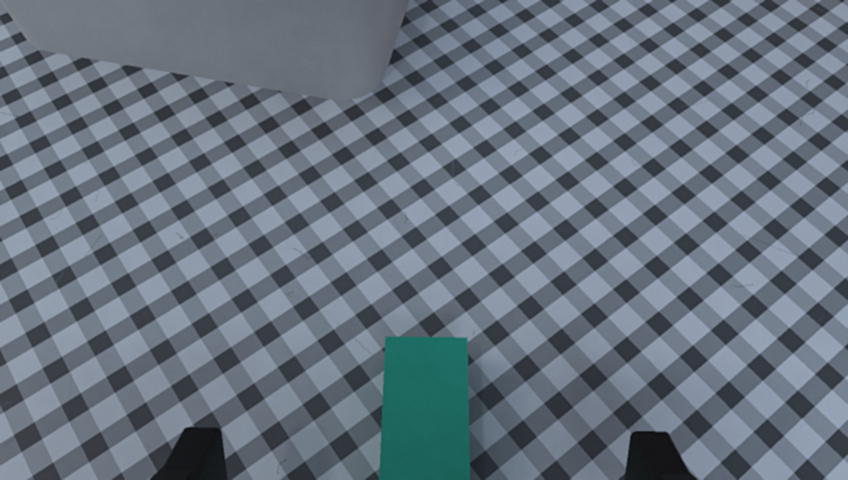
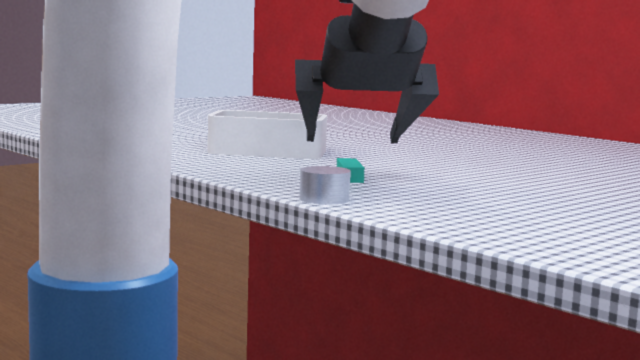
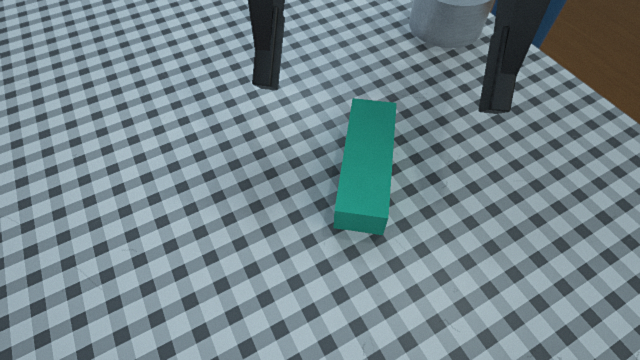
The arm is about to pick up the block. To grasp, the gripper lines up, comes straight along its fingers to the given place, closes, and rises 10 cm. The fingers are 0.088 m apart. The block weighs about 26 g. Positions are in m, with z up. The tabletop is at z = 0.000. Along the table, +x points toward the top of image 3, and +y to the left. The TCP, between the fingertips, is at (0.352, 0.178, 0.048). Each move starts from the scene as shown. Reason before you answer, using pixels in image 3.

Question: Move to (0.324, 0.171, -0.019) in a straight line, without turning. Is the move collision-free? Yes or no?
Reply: Path of the gripper's tip: (376, 99) to (379, 228)
Height above the table: 0.048 m to -0.019 m
After 0.047 m, a finger hits the table at (291, 175).
Answer: No

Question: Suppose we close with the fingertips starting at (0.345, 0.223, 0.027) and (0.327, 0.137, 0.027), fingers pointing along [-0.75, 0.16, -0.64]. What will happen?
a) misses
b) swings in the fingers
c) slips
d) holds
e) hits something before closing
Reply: Open fingertips: (275, 143) and (471, 174)
Their height above the table: 0.027 m
Way in: clear.
Between the pads: nothing. They close 0.007 m to the side of it.
Answer: a

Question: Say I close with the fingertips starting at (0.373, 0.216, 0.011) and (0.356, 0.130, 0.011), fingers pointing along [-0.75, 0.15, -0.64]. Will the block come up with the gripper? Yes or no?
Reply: Open fingertips: (294, 121) and (461, 146)
Their height above the table: 0.011 m
Way in: clear.
The fingers overlap it by 0.018 m from their tips.
Width at the pads: 0.023 m
Once gripped, the pads press on it head-on.
Weight: about 26 g
Center of mass: (366, 162)
The pads can hold that.
Answer: Yes

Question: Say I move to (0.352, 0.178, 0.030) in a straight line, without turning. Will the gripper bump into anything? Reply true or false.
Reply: Path of the gripper's tip: (376, 99) to (371, 127)
Height above the table: 0.048 m to 0.030 m
Nothing is in the way.
Answer: false

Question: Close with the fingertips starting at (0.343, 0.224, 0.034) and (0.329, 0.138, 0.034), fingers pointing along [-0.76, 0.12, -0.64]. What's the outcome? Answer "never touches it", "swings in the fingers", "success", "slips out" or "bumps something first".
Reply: Open fingertips: (270, 139) and (473, 163)
Their height above the table: 0.034 m
Way in: clear.
Between the pads: nothing. They close 0.015 m to the side of it.
Answer: never touches it
